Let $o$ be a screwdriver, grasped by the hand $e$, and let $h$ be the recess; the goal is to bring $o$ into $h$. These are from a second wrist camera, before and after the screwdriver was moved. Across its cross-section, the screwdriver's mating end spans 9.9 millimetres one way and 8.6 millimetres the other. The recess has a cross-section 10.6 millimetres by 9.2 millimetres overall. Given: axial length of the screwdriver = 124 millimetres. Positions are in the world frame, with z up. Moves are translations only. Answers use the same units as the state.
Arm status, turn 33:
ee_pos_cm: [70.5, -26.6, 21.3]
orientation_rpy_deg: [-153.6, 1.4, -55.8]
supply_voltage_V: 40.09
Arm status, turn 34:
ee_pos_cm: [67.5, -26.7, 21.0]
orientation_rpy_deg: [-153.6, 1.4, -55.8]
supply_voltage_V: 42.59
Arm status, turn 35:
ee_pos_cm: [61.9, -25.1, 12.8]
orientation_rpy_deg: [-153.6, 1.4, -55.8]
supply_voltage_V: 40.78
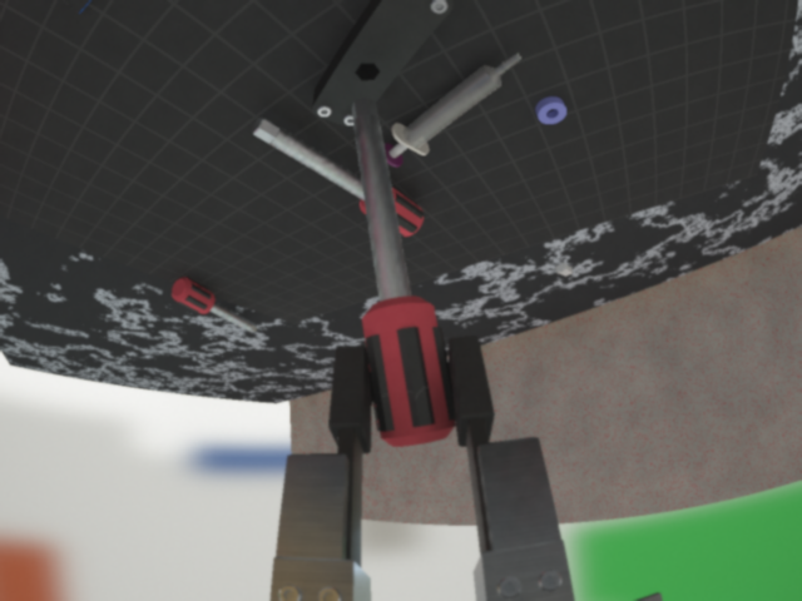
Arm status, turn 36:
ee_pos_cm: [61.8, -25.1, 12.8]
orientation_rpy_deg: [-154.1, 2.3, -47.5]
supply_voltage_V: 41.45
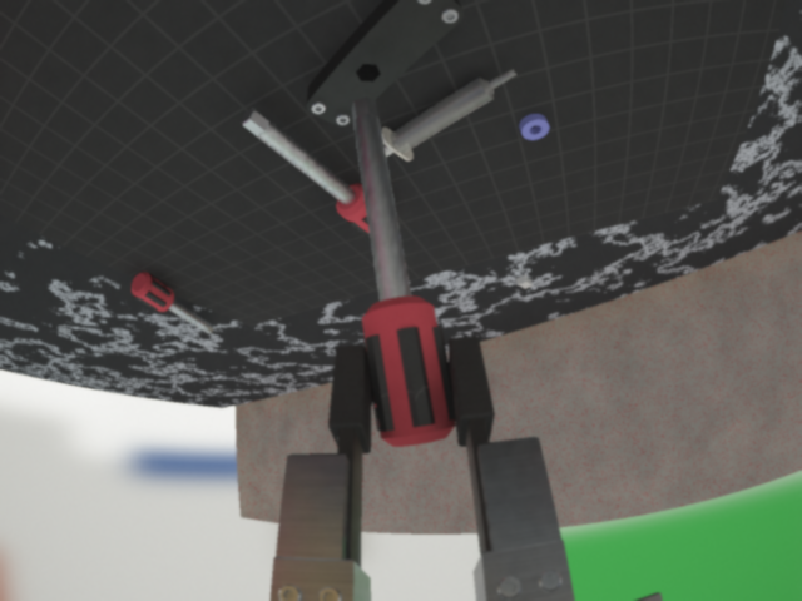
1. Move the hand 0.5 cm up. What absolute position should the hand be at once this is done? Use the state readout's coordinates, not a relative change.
[61.8, -25.1, 13.3]
